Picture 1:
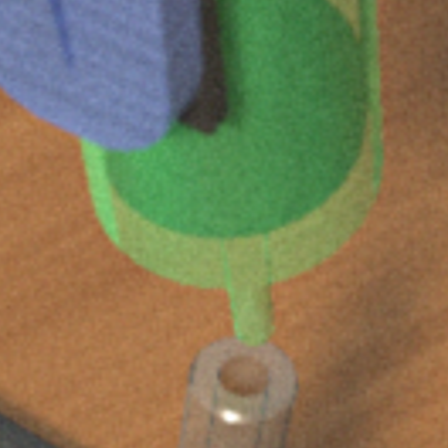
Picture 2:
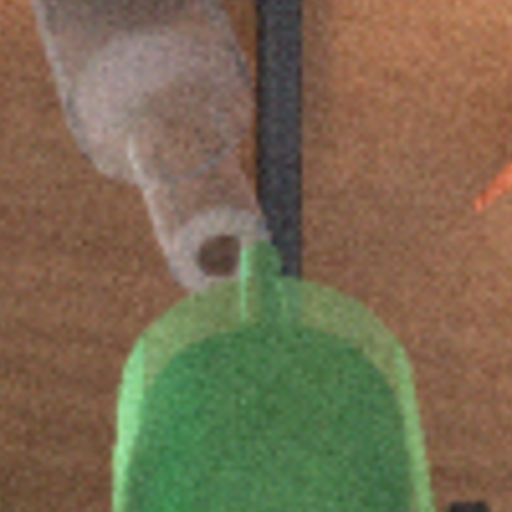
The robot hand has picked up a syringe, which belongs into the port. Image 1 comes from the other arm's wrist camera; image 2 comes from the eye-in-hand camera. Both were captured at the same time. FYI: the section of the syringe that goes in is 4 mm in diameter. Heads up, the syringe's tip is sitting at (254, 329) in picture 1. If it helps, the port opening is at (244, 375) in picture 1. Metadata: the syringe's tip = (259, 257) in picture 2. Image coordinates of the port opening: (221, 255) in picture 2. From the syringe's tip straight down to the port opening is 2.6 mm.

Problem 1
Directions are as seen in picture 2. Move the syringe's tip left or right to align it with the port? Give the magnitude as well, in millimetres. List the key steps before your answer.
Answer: Tip at (259, 257), port at (221, 255)
Gap along the axis ≈ 2.6 mm
Pushed straight in, it lands at (252, 241)
Its miss has a component of 34.0 px right
Scale that way ≈ 11.79 px/mm
Offset = 34.0 / 11.79 = 2.9 mm
So: Left, 2.9 mm

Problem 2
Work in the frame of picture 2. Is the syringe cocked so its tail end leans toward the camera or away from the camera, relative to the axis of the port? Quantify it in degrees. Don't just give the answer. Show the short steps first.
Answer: Tip at (259, 257)
30 mm back along its center line: (270, 460)
If it were straight, that would be at (351, 477)
The difference has a component of 41.3 px toward the camera
At about 10.64 px/mm, that's 41.3 / 10.64 = 3.9 mm
Its tail end leans asin(3.9 / 30) = 7° that way, so its tip points away from the camera
So: Toward, 7 degrees

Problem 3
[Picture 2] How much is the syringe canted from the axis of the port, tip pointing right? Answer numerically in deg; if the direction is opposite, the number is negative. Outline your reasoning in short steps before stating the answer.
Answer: Tip at (259, 257)
30 mm back along its center line: (270, 460)
If it were straight, that would be at (351, 477)
The difference has a component of 68.7 px left
At about 13.89 px/mm, that's 68.7 / 13.89 = 4.9 mm
Its tail end leans asin(4.9 / 30) = 9° that way, so its tip points right
So: 9

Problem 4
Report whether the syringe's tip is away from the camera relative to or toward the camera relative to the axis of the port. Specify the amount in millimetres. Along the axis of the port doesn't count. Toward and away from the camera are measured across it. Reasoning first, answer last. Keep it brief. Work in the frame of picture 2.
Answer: Picture 2: tip at (259, 257), port at (221, 255)
Picture 1: tip at (254, 329), port at (244, 375)
Let g be the gap along the axis, d the offset away from picture 2's camera, and s the offset to the right in picture 2
s ≈ 2.9 mm
In picture 2 it looks 1.3 mm out along the axis: 0.57 g + 0.82 d - 0.01 s = 1.3
In picture 1 it looks 3.9 mm out along the axis: 0.63 g - 0.12 d + 0.77 s = 3.9
Solving: g = 2.6 mm, d = -0.2 mm
So: Toward, 0.2 mm
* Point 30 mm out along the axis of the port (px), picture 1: (286, 121)
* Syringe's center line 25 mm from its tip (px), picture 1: (232, 148)
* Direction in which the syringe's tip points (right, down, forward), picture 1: [0.16, 0.45, 0.88]
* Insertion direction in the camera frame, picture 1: [-0.02, 0.56, 0.83]
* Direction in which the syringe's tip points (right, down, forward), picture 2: [-0.02, -0.44, 0.90]
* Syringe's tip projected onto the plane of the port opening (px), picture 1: (251, 349)

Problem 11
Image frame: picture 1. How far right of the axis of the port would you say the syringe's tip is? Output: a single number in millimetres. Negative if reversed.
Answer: 0.2
